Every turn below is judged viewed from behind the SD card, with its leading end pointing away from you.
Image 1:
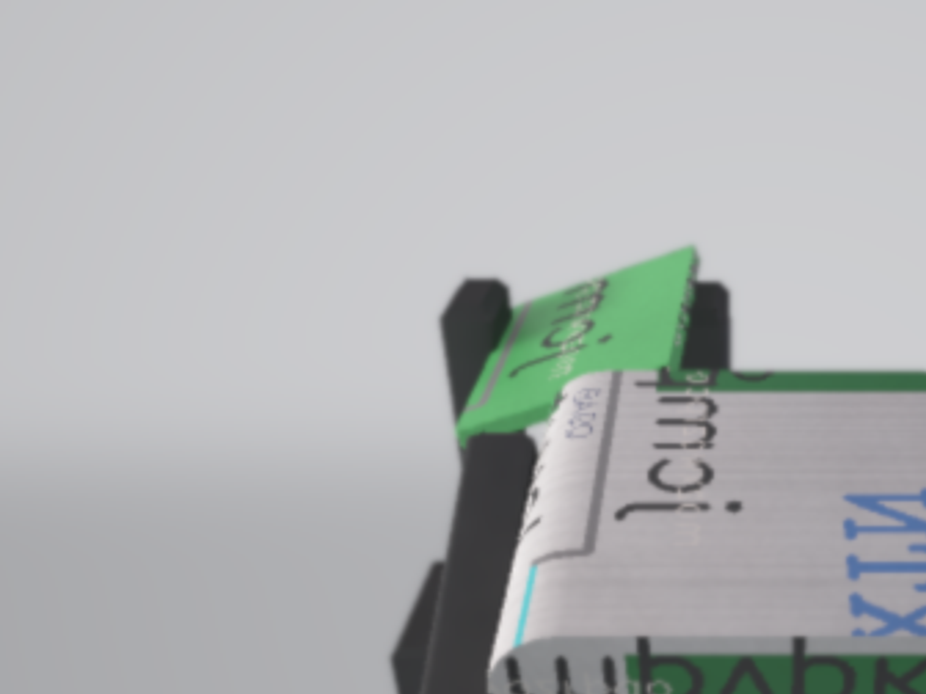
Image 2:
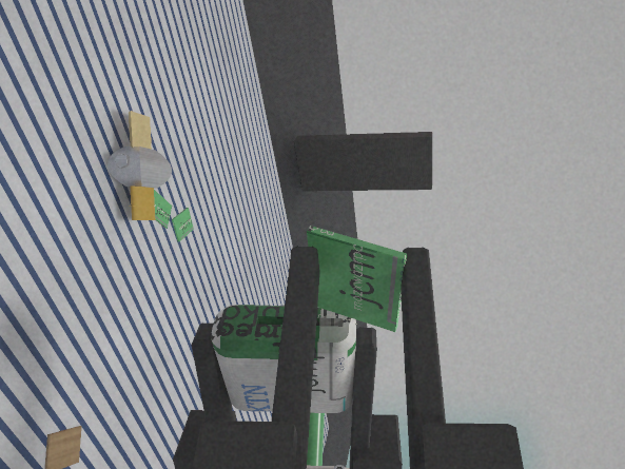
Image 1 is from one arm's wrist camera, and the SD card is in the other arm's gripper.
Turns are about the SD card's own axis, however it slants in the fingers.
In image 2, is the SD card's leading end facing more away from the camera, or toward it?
Away
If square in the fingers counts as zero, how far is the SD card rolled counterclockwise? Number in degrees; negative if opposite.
-20.4
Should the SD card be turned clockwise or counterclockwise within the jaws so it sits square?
Counterclockwise
